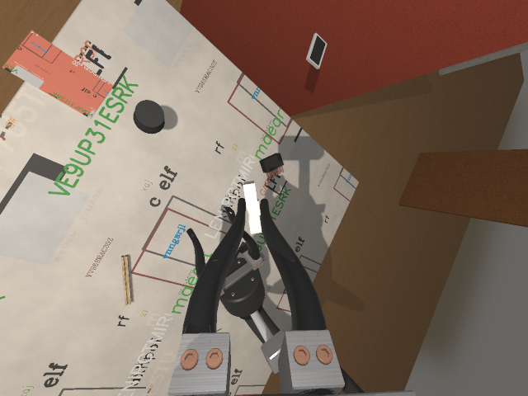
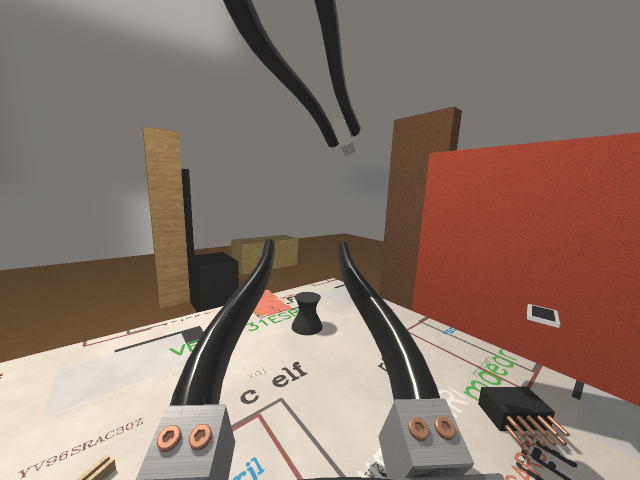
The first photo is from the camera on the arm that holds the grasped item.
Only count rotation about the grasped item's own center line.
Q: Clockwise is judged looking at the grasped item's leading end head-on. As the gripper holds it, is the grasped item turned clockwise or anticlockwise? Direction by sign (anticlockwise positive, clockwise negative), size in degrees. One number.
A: -10
